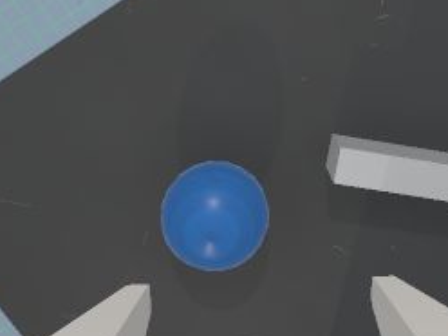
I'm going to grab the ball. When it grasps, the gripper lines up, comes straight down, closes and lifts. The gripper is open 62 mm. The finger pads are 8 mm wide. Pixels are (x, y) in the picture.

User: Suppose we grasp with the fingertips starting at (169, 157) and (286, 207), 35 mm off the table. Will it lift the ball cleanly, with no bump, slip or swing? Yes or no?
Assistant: No
